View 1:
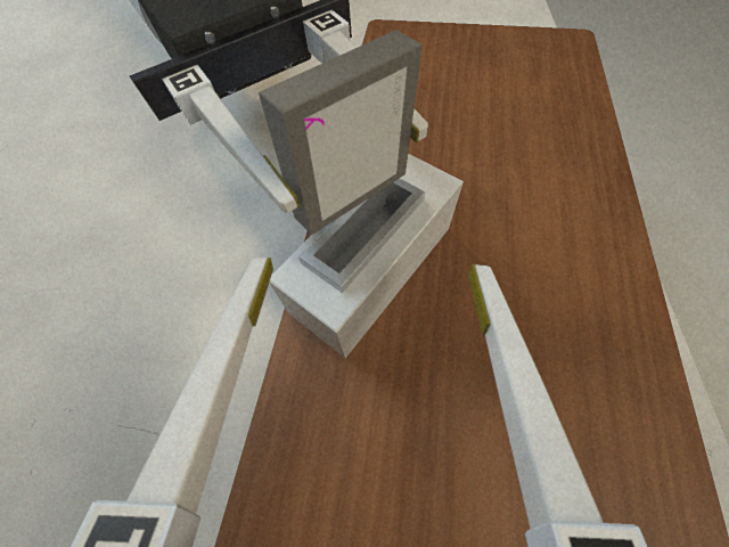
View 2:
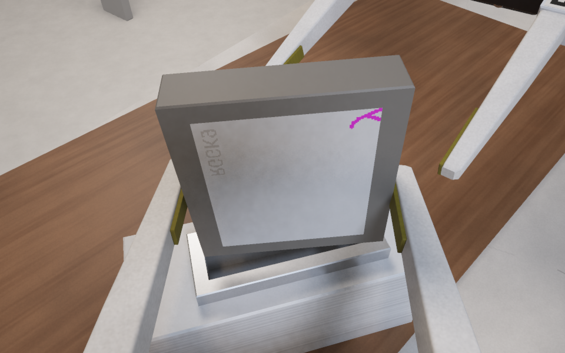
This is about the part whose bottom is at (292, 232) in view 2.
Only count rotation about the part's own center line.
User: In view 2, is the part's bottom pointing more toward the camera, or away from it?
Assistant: away
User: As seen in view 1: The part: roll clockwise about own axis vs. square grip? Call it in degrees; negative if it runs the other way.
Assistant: -6
